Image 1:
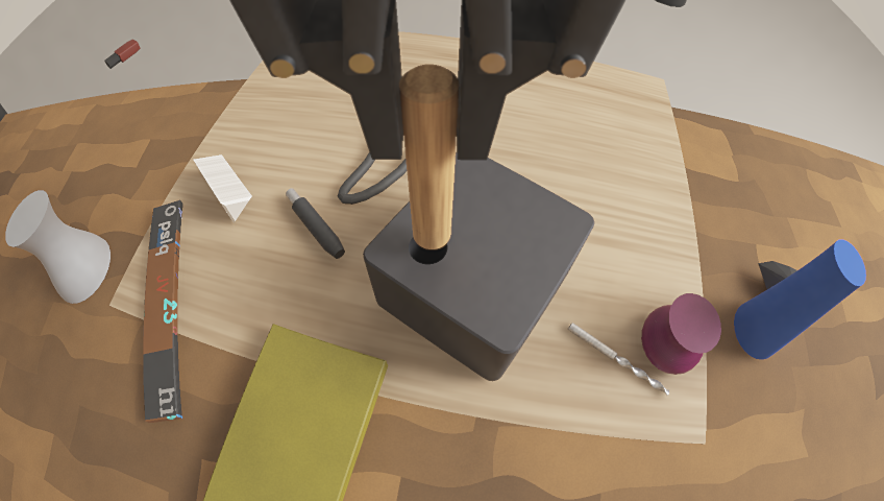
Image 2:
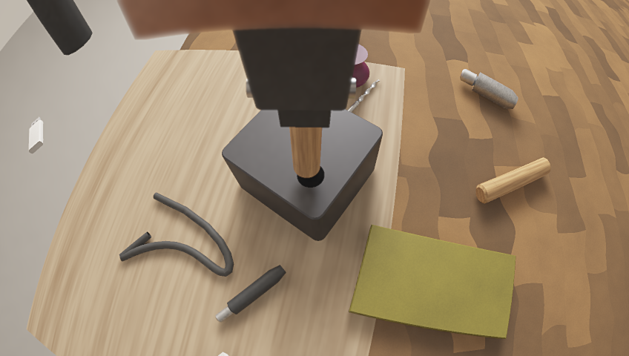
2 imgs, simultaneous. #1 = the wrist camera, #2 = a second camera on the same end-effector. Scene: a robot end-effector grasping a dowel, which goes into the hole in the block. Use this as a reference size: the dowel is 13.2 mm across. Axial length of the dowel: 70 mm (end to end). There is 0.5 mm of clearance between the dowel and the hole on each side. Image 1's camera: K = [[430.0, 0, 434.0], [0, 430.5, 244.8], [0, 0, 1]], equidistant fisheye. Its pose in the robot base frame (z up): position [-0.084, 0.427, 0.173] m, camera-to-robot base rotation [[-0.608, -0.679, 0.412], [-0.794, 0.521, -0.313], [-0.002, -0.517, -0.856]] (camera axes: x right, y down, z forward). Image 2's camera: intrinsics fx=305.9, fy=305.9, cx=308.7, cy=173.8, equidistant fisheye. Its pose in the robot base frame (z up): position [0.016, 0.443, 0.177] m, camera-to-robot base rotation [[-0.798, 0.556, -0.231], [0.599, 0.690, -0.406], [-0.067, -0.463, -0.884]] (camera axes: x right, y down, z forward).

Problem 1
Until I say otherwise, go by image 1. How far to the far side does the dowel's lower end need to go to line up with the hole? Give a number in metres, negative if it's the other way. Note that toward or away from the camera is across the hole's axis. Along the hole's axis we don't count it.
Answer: -0.0016

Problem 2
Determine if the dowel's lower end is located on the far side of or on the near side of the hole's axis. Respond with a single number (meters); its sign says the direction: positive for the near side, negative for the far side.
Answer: -0.0016

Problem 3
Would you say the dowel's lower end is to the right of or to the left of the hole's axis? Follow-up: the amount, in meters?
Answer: 0.0014 m right

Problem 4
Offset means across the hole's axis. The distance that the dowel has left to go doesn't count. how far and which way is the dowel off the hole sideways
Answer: 1.4 mm right

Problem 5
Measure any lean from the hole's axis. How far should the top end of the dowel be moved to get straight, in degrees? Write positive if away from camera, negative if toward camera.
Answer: +4°

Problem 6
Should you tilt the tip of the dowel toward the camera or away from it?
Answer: toward

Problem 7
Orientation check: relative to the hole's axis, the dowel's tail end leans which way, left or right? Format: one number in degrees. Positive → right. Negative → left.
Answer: 0

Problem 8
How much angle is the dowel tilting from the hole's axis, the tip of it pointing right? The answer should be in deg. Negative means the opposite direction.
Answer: 0
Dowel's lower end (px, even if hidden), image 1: [431, 234]
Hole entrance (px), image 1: [428, 247]
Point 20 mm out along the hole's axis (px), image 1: [427, 215]
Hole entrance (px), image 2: [310, 175]
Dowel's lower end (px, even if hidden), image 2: [306, 167]
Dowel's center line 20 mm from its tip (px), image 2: [306, 145]
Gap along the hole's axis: 0.0058 m
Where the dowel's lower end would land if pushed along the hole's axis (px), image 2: [307, 172]
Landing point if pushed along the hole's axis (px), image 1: [431, 243]

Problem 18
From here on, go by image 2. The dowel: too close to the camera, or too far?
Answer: Too far

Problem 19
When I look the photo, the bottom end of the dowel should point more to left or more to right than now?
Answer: right

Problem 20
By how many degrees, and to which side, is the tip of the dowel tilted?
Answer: 4° to the left
